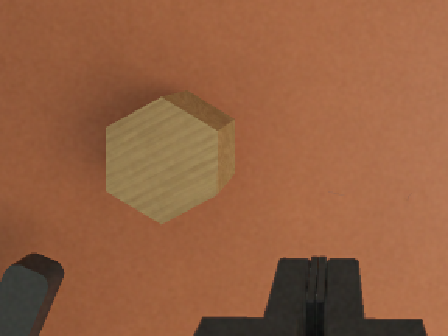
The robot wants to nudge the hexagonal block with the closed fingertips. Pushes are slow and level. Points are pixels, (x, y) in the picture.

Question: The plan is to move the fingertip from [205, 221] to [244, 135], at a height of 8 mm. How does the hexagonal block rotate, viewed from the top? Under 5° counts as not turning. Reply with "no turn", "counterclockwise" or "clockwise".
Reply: counterclockwise
